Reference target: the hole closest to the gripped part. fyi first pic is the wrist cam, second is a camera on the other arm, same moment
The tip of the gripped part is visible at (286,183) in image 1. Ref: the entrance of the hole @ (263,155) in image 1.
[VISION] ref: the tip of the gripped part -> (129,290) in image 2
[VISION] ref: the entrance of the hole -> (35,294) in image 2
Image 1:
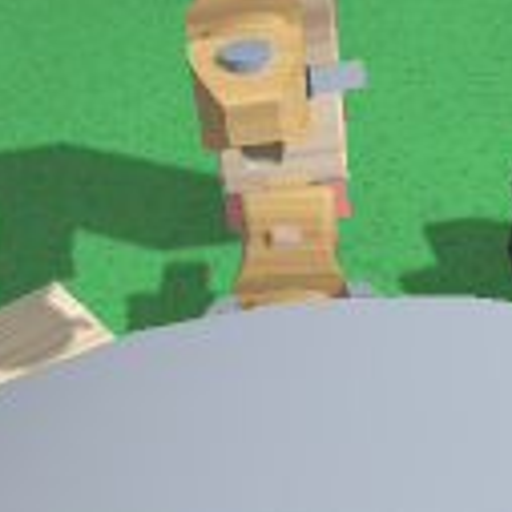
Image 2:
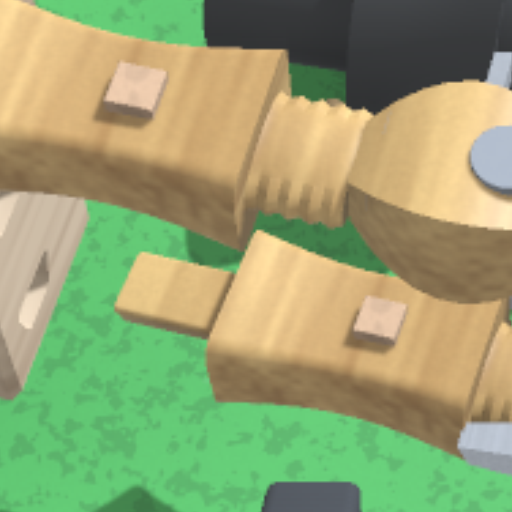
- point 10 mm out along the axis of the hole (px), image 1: (265,178)
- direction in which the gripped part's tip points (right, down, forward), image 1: [0.13, -0.49, 0.86]
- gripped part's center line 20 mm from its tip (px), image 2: (282,326)
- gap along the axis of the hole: 10.4 mm
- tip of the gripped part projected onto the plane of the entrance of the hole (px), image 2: (48,273)
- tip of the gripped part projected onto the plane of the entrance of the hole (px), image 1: (282,159)

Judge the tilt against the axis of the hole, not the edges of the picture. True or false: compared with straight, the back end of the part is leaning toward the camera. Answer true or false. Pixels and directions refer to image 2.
true

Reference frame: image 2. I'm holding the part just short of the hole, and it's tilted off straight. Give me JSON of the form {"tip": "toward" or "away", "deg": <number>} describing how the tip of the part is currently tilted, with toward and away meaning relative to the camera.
{"tip": "away", "deg": 5}

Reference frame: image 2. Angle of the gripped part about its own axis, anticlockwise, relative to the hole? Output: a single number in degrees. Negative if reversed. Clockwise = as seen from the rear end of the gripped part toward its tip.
-3

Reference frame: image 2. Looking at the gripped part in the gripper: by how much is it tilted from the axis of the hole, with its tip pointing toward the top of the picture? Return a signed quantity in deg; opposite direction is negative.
1

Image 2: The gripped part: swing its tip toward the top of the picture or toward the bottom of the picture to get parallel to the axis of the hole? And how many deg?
1° down

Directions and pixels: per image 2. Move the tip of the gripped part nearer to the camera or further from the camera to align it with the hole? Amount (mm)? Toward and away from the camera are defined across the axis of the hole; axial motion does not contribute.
3.2 mm nearer

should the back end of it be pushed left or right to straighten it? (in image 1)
right
